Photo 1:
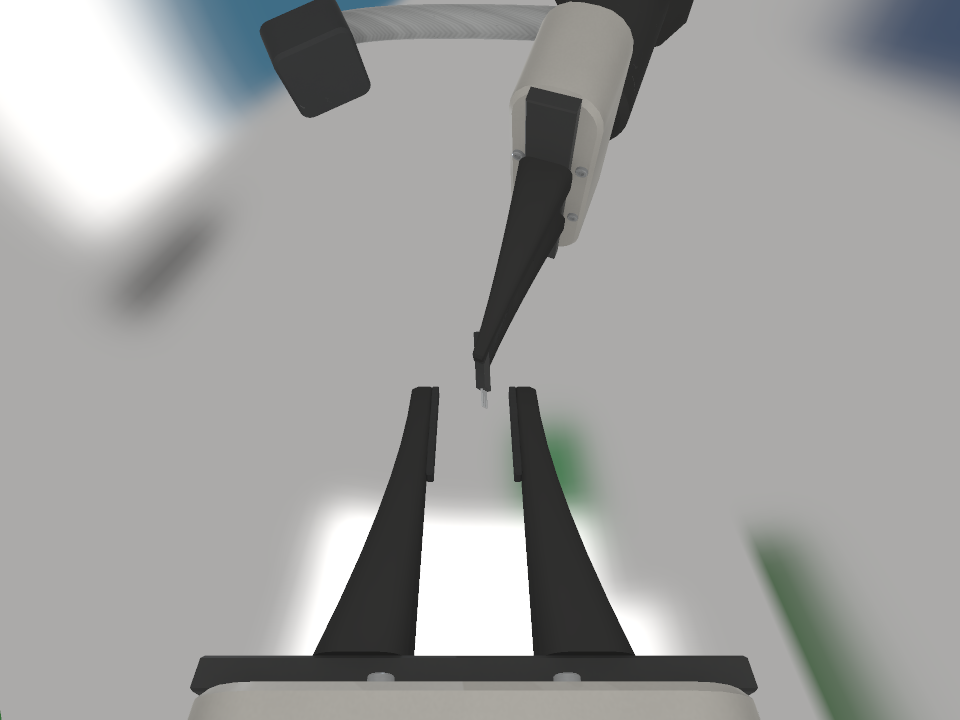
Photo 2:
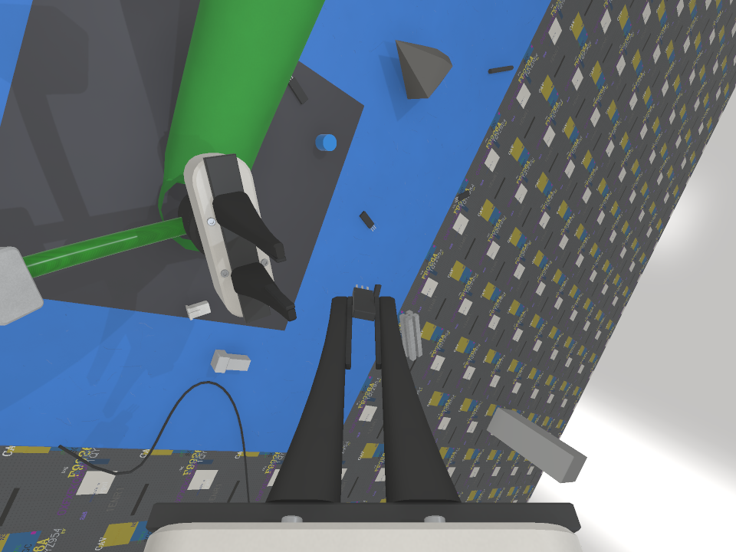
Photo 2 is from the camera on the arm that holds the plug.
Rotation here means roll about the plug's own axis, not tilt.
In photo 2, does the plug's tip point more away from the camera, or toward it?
Away
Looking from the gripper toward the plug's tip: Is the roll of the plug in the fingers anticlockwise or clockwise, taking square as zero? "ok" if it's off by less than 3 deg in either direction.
Clockwise
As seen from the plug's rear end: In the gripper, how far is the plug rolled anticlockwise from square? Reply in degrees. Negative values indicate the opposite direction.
-13
